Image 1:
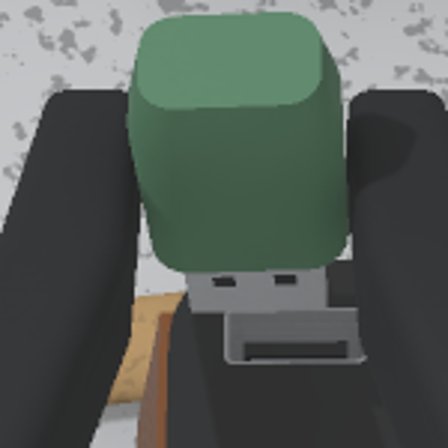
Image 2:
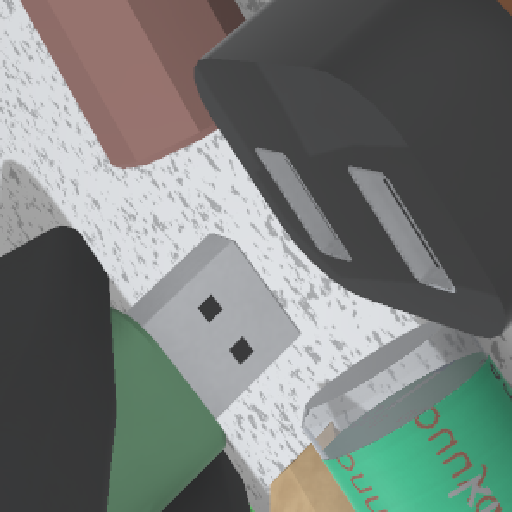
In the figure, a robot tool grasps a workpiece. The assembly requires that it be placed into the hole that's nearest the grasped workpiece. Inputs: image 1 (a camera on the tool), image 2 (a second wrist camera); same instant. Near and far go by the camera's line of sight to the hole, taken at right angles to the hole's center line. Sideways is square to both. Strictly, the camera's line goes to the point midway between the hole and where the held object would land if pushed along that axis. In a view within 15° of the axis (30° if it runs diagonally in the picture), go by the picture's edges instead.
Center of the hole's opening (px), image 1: [295, 335]
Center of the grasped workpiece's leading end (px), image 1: [258, 288]
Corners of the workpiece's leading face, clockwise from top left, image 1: [191, 268], [325, 263], [327, 309], [190, 313]
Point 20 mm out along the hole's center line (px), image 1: [292, 227]
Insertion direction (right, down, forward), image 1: [0.03, 0.63, 0.78]
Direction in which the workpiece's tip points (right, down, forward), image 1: [0.07, 0.63, 0.77]
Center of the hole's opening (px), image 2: [303, 204]
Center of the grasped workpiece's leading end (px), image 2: [256, 282]
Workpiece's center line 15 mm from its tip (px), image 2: [141, 394]
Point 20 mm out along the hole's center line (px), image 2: [146, 346]
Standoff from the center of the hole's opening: 7.8 mm
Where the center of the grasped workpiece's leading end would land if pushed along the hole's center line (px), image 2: [315, 229]
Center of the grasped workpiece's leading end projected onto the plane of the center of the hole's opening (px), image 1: [261, 328]
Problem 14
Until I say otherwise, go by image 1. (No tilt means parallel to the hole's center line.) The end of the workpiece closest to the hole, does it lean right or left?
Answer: It leans right.
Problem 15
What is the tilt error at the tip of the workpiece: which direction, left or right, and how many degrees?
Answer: Right, 2°
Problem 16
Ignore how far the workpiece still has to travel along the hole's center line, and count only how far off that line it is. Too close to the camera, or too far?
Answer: Too far.
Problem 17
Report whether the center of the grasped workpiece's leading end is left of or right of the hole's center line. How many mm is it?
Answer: Left, 3.1 mm
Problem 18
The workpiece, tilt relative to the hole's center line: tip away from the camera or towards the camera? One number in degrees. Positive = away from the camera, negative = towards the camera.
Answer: 0
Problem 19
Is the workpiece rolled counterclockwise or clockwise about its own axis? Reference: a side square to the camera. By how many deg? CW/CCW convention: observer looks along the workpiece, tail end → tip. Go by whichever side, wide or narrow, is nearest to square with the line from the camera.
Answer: Clockwise, 6°
